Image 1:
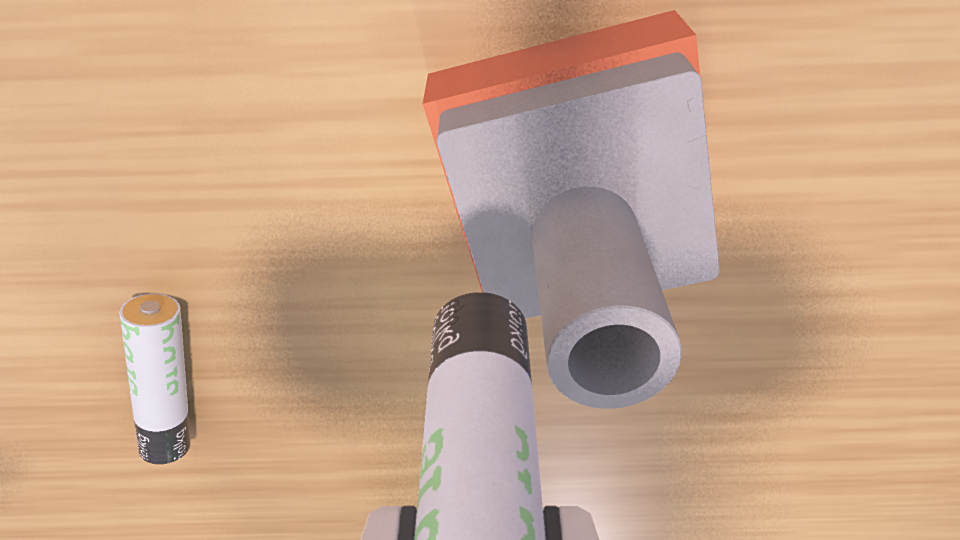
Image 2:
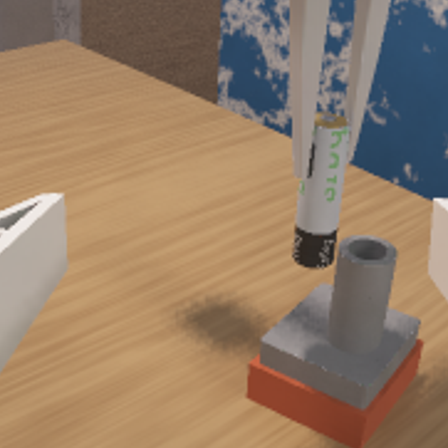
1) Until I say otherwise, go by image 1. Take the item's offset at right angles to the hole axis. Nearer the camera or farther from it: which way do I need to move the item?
Farther from it.
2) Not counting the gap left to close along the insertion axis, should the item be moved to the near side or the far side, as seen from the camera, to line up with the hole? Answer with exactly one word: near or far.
far
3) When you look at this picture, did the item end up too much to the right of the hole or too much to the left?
left
